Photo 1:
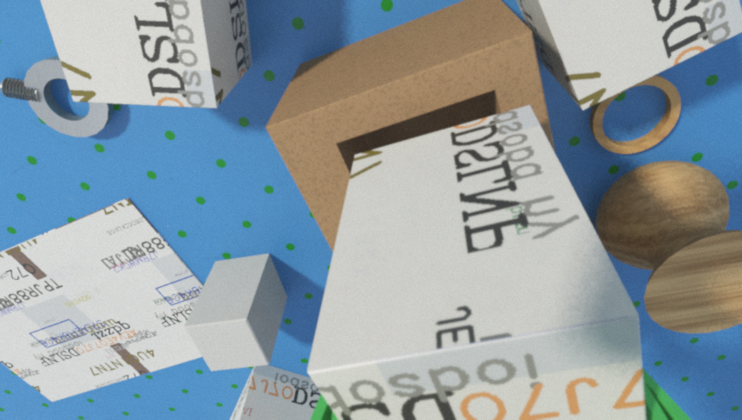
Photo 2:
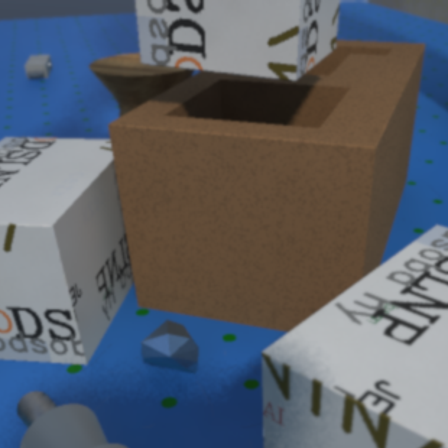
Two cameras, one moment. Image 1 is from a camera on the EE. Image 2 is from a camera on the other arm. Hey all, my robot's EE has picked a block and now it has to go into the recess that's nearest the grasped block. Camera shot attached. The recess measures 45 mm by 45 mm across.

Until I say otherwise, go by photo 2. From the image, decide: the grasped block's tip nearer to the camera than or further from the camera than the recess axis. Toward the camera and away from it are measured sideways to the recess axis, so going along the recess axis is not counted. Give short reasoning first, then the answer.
Photo 2: tip at (244, 56), recess at (263, 100)
Photo 1: tip at (459, 202), recess at (436, 185)
Let g be the gap along the axis, d the offset away from photo 2's camera, and s the offset to the right in photo 2
s ≈ -5.3 mm
In photo 2 it looks 12.0 mm out along the axis: 0.97 g + 0.24 d = 12.0
In photo 1 it looks 5.4 mm out along the axis: 0.52 g + 0.76 d + 0.4 s = 5.4
Solving: g = 11.9 mm, d = 1.7 mm
Answer: Further
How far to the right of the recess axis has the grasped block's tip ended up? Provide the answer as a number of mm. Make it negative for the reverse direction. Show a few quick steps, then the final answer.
Tip at (244, 56), recess at (263, 100)
Gap along the axis ≈ 12.0 mm
Pushed straight in, it lands at (246, 99)
Its miss has a component of 17.4 px to the left
Scale that way ≈ 3.29 px/mm
Offset = 17.4 / 3.29 = 5.3 mm
Answer: -5.3
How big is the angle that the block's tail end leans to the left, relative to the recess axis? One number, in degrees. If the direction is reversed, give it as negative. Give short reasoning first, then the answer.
Tip at (244, 56)
10 mm back along its center line: (245, 17)
If it were straight, that would be at (243, 17)
The difference has a component of 1.3 px to the right
At about 3.54 px/mm, that's 1.3 / 3.54 = 0.4 mm
Its tail end leans asin(0.4 / 10) = 2° that way, so its tip points to the left
Answer: -2
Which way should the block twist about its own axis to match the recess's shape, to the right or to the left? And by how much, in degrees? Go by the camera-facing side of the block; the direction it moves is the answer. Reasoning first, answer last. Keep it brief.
Across its tip, its midline runs from (176, 49) to (317, 63)
Matched to the recess, that would run from (175, 49) to (318, 63)
So it's rolled about 1° to the left
Answer: 1° right
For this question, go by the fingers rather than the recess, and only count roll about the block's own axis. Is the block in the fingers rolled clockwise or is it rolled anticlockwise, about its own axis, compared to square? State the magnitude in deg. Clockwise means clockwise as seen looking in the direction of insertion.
17° anticlockwise
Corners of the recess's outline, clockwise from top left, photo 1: (335, 143), (495, 89), (528, 223), (390, 260)
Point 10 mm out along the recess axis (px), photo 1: (439, 203)
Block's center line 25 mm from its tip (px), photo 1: (468, 262)
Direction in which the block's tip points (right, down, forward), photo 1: [0.07, -0.56, 0.82]
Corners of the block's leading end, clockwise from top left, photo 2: (141, 64), (205, 36), (335, 49), (296, 81)
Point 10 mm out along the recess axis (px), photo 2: (263, 64)
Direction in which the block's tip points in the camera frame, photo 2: [-0.03, 0.79, 0.61]
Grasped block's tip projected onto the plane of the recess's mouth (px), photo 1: (455, 179)
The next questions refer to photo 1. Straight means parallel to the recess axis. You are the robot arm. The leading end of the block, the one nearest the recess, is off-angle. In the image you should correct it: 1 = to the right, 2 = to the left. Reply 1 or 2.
2
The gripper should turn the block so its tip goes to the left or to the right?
So the tip goes to the left.
